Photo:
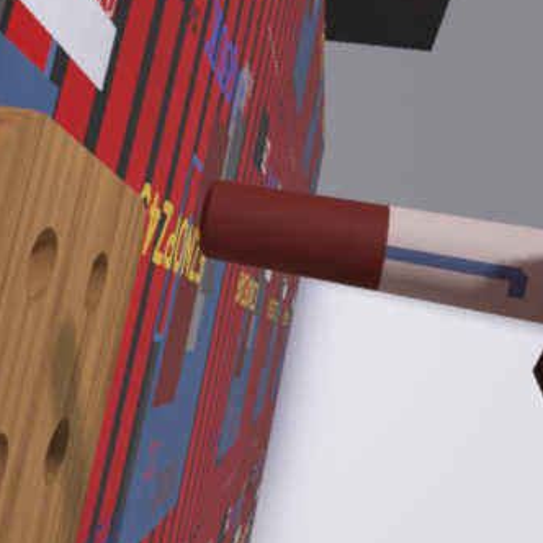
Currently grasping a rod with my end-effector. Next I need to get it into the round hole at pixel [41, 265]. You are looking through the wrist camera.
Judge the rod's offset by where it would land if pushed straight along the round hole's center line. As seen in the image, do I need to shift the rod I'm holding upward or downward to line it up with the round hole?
downward
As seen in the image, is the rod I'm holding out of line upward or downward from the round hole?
upward
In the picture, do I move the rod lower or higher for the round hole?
Move it lower in the picture.
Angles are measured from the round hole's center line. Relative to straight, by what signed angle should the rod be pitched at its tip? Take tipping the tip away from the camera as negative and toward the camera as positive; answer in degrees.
-2°
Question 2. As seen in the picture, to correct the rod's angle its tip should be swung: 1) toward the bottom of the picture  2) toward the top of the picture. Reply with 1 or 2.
2
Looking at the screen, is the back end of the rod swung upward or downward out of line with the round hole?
upward
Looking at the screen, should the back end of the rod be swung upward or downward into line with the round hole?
downward
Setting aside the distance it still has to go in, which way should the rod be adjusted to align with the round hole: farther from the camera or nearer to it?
Farther
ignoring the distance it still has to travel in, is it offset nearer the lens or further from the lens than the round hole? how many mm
nearer the lens, 2 mm
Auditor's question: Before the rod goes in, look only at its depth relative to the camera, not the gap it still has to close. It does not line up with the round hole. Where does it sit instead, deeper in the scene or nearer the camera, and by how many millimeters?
Nearer the camera, 2 mm
